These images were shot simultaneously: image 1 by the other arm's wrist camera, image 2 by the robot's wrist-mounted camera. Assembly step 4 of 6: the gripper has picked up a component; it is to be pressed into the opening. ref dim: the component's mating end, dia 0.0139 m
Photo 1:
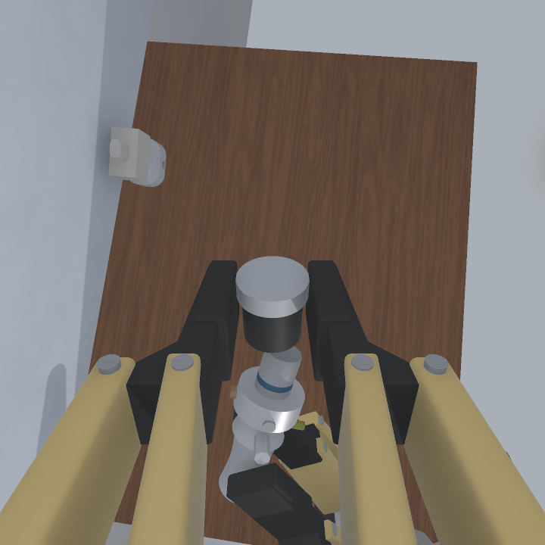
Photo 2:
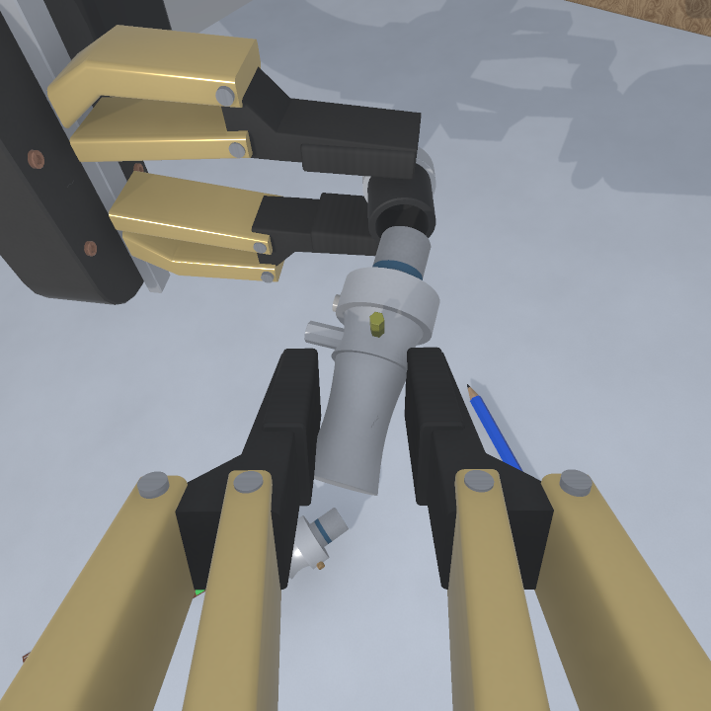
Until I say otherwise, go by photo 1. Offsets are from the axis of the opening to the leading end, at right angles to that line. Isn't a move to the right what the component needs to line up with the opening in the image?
No
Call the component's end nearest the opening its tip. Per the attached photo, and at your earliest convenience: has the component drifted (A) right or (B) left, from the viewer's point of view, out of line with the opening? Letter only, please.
A
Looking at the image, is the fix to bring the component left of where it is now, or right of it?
The fix is to bring it left.
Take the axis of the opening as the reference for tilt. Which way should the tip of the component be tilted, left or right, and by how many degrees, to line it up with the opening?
Left, 15 degrees
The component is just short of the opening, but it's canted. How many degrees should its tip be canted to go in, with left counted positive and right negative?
+15°
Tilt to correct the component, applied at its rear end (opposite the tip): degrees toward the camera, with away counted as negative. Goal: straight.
-16°
